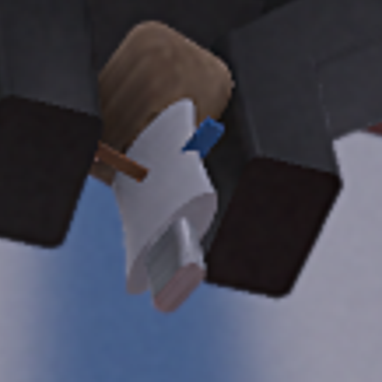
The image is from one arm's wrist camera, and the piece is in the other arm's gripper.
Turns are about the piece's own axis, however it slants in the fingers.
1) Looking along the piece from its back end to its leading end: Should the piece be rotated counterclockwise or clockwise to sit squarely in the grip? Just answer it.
Clockwise
